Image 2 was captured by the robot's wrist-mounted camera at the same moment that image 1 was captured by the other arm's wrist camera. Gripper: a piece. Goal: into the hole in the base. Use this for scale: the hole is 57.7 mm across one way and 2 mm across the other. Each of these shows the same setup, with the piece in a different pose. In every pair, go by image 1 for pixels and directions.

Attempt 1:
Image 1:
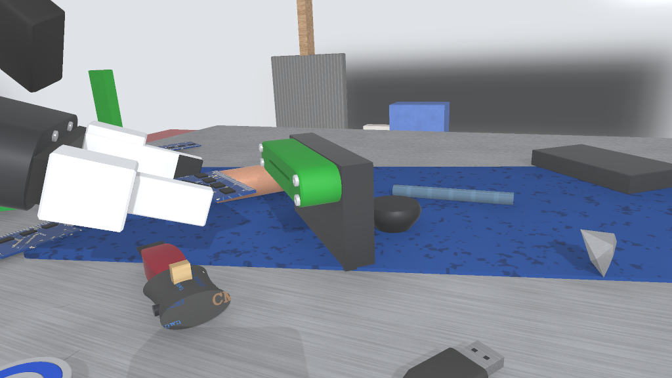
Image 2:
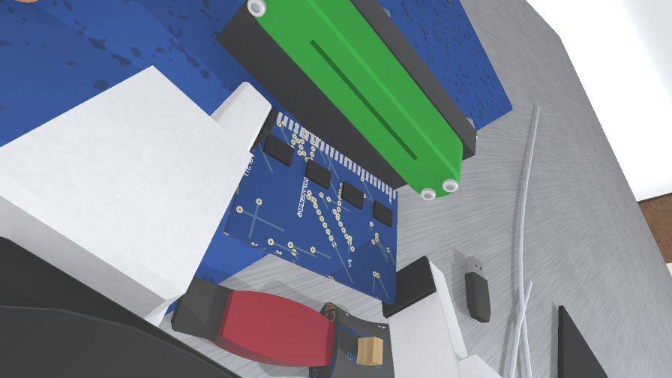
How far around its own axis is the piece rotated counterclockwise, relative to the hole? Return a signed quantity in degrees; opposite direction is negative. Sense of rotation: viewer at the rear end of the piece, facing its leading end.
0
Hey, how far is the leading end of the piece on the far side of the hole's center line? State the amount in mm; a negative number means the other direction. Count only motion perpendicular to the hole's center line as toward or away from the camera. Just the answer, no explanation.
+1
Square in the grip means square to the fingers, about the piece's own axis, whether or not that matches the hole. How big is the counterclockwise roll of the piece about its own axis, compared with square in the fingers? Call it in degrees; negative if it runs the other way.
0
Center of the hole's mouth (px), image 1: (277, 168)
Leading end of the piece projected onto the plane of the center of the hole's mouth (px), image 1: (278, 175)
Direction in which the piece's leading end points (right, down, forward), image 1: [0.82, -0.21, 0.53]

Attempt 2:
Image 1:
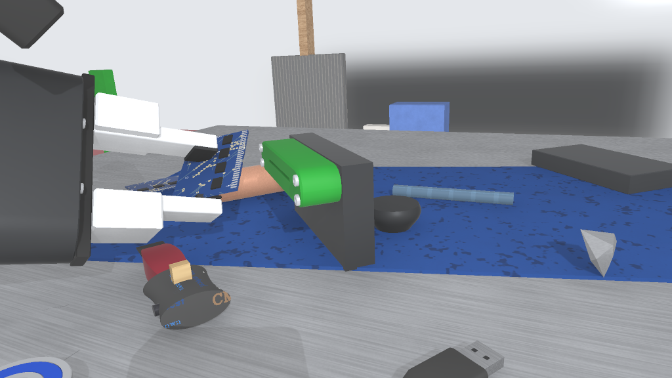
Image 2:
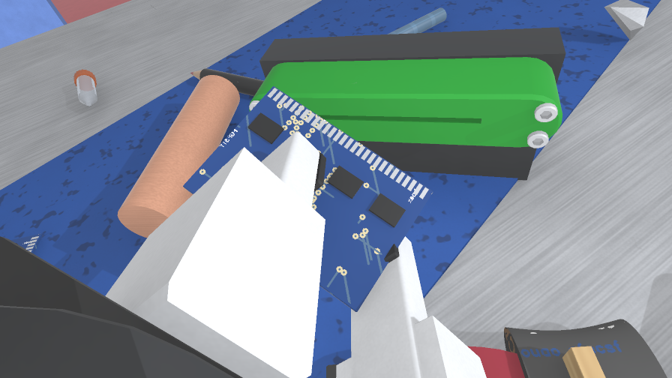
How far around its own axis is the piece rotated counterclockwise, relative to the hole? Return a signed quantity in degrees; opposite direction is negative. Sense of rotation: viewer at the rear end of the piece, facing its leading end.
-23
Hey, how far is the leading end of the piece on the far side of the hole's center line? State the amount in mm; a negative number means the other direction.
+6
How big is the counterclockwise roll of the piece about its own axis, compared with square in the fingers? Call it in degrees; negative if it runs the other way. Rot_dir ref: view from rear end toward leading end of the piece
+30
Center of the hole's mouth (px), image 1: (277, 168)
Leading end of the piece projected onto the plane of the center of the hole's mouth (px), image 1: (273, 154)
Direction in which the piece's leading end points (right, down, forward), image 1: [0.97, -0.20, -0.13]

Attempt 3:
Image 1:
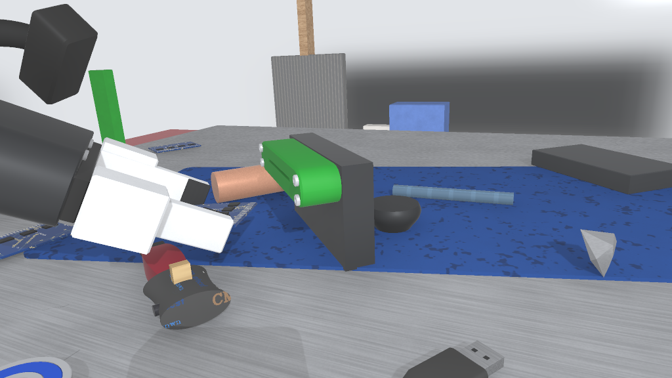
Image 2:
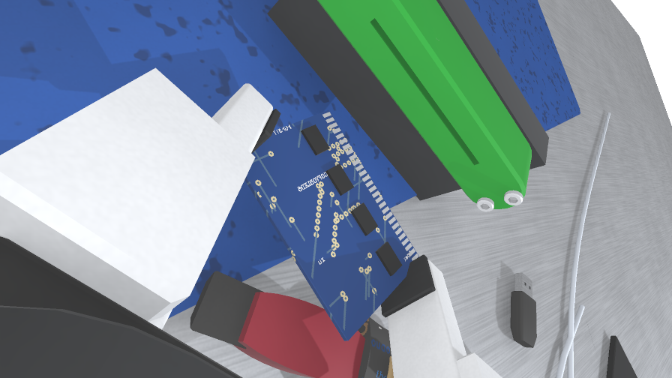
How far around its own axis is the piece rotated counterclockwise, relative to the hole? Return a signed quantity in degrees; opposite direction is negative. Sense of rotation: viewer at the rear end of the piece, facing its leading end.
+7
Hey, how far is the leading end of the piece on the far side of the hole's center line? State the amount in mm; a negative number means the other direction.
-4
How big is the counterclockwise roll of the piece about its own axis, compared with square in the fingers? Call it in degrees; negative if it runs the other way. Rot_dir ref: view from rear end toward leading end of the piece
+7
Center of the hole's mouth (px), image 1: (277, 168)
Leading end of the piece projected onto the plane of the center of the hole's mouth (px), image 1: (284, 207)
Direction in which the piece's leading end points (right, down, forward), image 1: [1.00, -0.03, -0.03]

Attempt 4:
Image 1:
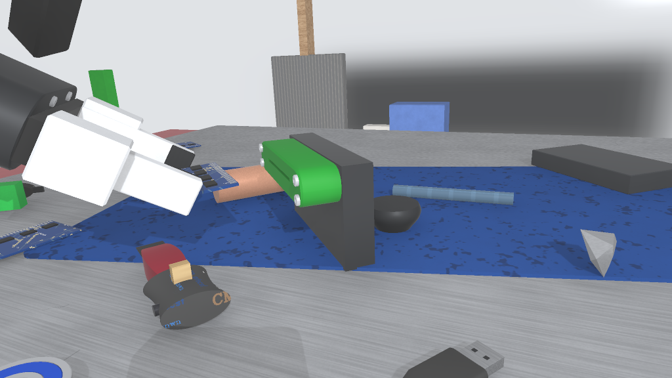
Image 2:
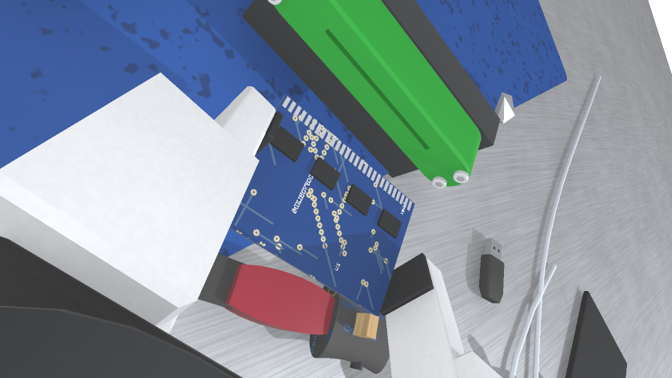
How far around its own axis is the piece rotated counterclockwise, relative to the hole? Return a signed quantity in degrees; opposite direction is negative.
0
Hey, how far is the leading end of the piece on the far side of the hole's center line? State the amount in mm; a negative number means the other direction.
-2
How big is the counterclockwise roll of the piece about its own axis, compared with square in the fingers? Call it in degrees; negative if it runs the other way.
0
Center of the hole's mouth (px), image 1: (277, 168)
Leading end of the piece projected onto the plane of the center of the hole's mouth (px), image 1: (278, 166)
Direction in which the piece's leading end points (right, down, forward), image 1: [0.89, -0.22, 0.40]
